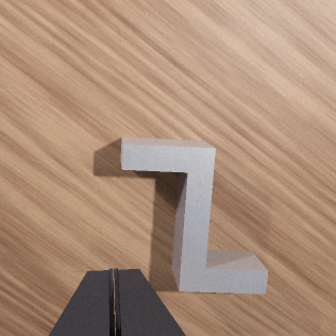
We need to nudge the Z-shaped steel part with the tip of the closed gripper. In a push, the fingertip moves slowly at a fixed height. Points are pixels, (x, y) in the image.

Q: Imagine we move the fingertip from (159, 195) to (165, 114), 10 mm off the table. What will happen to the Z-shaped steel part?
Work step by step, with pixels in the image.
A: In the image, it goes mostly up.
The center of mass is at (192, 213).
The push's line passes left of the center of mass.
Pushing up, left of the center of mass, turns it clockwise.
Answer: It slides, and turns clockwise by about 10° (seen from above).
